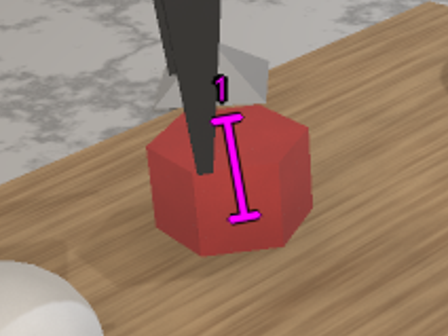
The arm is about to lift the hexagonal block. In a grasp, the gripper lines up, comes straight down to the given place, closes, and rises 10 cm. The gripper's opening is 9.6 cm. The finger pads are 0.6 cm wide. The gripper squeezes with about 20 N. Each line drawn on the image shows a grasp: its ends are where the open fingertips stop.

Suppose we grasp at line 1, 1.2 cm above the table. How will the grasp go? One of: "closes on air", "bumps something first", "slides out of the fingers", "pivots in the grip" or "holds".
bumps something first
